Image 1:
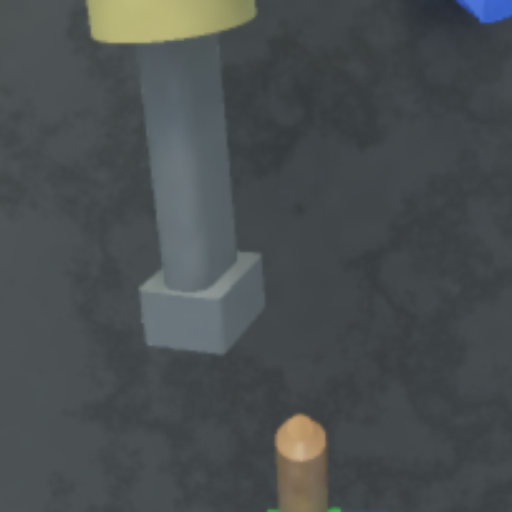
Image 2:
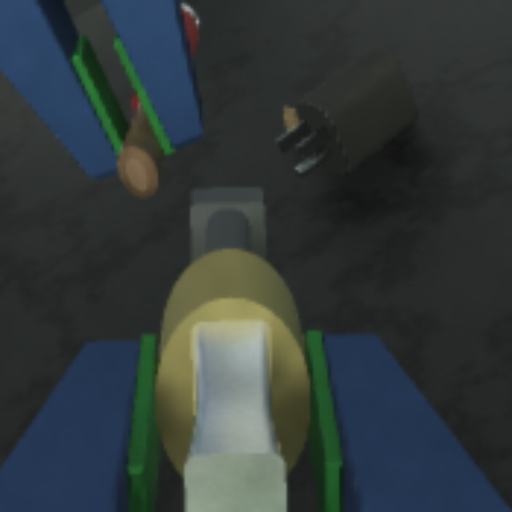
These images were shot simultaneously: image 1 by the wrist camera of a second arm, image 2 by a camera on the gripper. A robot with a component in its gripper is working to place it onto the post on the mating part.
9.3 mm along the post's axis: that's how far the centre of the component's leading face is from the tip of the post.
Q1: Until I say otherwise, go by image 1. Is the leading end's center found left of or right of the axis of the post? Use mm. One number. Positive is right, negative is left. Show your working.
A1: Leading end at (207, 325), post at (300, 428)
Gap along the axis ≈ 9.3 mm
Pushed straight on, it lands at (211, 382)
Its miss has a component of 85.5 px left
Scale that way ≈ 7.23 px/mm
Offset = 85.5 / 7.23 = 11.8 mm
=> -11.8
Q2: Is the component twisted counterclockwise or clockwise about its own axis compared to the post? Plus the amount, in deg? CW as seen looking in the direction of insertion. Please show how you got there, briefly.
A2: Across its leading end, its midline runs from (169, 320) to (246, 330)
Matched to the post, that would run from (164, 328) to (250, 323)
So it's rolled about 21° clockwise
=> 21° clockwise
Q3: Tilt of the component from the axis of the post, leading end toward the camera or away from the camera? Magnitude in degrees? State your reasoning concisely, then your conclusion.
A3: If it were straight, the component would be seen about 63° from end-on
It's seen about 63° from end-on
Its rear end leans 63 - 63 = 0°
=> 0°
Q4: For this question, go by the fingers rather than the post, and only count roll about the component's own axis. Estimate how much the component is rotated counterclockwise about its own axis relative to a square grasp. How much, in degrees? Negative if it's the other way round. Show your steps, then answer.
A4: Across its leading end, its midline runs from (169, 320) to (246, 330)
Square in the fingers, that would run from (169, 320) to (246, 330)
So it's rolled about 0°
=> 0
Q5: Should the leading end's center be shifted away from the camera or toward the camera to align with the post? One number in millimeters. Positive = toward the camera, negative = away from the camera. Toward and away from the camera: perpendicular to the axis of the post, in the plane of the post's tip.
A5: +13.1
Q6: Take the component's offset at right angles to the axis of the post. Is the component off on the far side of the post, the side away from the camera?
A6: Yes
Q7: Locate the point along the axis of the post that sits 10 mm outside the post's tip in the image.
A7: (297, 361)
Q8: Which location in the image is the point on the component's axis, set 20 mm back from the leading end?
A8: (193, 191)
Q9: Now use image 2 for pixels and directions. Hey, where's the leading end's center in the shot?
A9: (228, 230)
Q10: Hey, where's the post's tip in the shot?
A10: (137, 175)
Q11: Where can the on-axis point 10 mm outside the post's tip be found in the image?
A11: (131, 193)
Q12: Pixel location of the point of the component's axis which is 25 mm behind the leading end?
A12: (229, 289)
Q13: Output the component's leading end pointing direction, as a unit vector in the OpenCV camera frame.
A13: [0.00, -0.18, 0.98]
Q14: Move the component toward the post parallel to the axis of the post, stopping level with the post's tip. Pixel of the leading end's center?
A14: (228, 211)
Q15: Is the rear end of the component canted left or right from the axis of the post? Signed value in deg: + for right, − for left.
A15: +1
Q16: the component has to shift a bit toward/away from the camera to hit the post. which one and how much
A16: toward, 4.0 mm
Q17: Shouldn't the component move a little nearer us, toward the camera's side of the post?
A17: Yes
